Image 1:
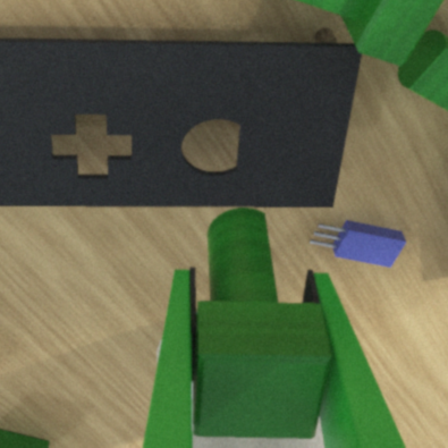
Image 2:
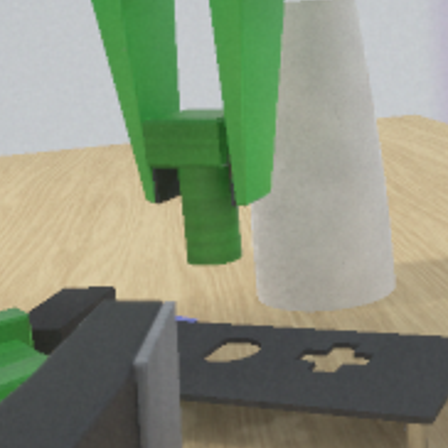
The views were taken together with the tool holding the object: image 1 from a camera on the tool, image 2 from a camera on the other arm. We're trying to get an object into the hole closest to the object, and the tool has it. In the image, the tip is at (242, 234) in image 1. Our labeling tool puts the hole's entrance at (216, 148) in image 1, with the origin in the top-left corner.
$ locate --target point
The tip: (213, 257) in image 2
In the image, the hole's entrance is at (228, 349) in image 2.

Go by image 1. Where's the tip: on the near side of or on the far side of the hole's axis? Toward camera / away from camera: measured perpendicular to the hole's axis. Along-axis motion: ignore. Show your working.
Image 1: tip at (242, 234), hole at (216, 148)
Image 2: tip at (213, 257), hole at (228, 349)
Let g be the gap along the axis, d the offset away from image 1's camera, and s the offset to the right in image 1
s ≈ 3.4 mm
In image 1 it looks 20.1 mm out along the axis: 0.62 g + 0.78 d - 0.01 s = 20.1
In image 2 it looks 26.3 mm out along the axis: 0.94 g + 0.32 d + 0.12 s = 26.3
Solving: g = 25.7 mm, d = 5.4 mm
So: Far side

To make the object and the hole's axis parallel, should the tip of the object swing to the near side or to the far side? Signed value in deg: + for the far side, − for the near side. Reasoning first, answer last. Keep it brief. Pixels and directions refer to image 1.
If it were straight, the object would be seen about 46° from end-on
It's seen about 44° from end-on
Its back end leans 46 - 44 = 2° to the near side, so its tip points to the far side
So: -2
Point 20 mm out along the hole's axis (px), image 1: (223, 202)
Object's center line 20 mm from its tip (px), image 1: (249, 305)
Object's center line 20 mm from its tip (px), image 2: (207, 189)
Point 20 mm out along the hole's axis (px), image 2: (221, 282)
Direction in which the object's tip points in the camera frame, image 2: [0.06, 0.97, 0.24]
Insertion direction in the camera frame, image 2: [0.08, 0.97, 0.22]
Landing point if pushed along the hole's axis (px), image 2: (223, 342)
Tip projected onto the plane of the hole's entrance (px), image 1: (232, 162)
